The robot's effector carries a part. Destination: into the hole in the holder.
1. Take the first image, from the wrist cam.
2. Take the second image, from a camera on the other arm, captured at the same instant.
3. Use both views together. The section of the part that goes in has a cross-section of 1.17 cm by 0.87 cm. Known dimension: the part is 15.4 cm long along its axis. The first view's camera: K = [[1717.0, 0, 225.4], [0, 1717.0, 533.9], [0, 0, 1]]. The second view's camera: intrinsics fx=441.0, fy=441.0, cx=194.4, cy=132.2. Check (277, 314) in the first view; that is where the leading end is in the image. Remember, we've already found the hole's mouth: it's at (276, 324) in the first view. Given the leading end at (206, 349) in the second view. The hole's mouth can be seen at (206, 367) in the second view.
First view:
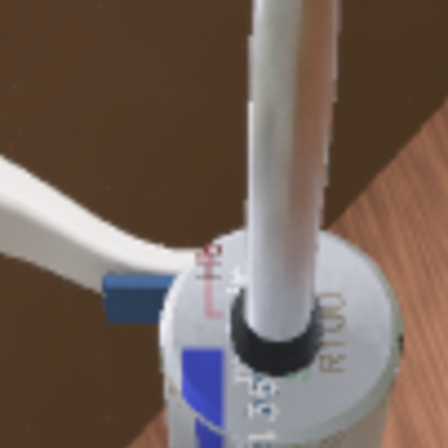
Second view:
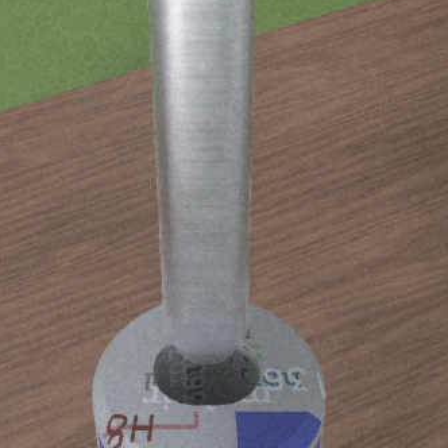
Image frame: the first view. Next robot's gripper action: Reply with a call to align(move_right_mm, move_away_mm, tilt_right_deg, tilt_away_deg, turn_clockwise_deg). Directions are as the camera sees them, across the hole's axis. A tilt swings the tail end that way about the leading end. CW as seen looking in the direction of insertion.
align(0.0, 0.0, 0, 0, 0)
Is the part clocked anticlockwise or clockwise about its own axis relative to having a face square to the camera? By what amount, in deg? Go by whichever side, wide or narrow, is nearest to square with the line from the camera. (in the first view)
anticlockwise, 4°
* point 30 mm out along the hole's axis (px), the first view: (283, 213)
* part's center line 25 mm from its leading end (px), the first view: (283, 220)
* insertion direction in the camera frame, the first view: [0.00, 0.33, 0.94]
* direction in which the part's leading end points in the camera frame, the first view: [0.00, 0.33, 0.94]
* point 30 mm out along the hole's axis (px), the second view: (203, 174)
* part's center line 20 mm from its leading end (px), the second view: (204, 223)
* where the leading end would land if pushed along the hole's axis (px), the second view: (206, 367)
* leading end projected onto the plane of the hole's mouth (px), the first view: (276, 324)
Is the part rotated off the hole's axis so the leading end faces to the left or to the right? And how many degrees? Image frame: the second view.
0°
